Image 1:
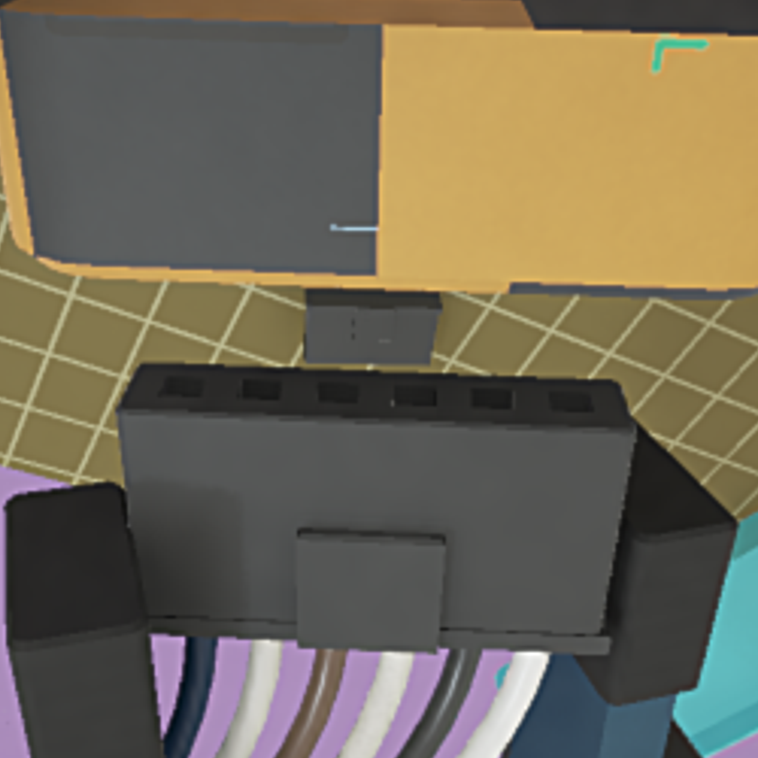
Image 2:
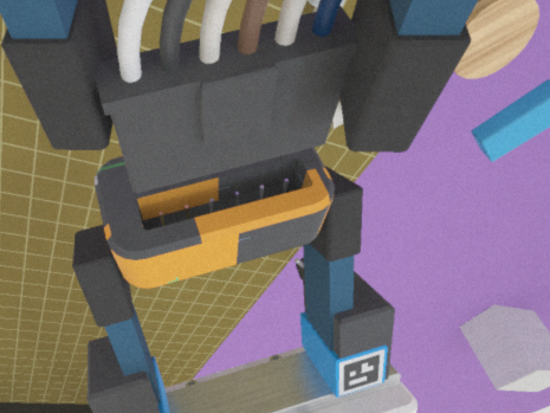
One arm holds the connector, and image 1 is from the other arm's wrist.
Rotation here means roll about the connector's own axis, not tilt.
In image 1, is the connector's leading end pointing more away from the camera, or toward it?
Toward
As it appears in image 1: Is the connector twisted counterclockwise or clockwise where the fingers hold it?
Clockwise
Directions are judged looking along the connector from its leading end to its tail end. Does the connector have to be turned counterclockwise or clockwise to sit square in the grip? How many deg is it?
Counterclockwise, 19°
